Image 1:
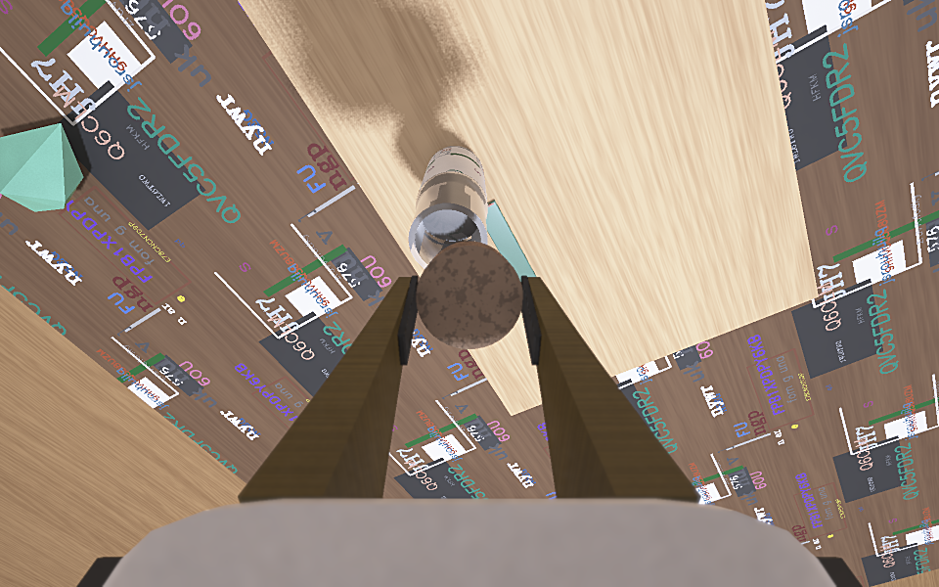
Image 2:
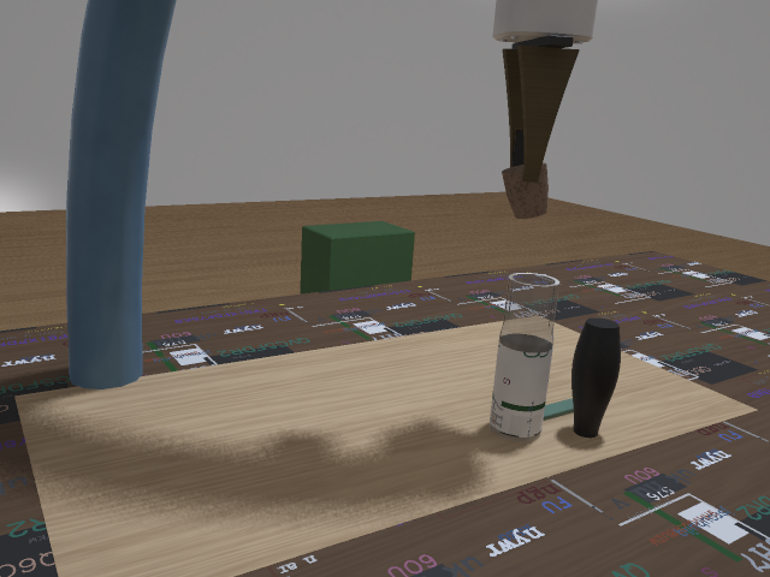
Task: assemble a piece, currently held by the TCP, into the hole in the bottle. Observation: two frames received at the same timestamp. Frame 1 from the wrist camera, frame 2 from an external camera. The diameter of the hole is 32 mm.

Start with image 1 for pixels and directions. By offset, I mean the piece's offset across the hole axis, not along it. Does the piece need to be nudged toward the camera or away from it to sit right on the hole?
Away from it
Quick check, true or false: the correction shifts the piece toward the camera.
False
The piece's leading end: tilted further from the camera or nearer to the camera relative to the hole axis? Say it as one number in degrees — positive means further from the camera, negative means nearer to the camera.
15
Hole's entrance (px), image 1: [448, 241]
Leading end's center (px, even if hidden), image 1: [468, 275]
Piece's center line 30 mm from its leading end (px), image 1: [469, 294]
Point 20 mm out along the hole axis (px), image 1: [446, 258]
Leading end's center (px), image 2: [530, 214]
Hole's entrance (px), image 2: [533, 279]
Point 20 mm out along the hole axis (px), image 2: [537, 253]
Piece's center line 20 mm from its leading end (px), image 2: [526, 188]
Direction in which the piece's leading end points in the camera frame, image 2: [0.20, 0.94, 0.28]
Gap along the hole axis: 47.7 mm
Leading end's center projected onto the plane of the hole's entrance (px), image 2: [523, 275]
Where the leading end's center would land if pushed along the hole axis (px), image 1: [469, 230]
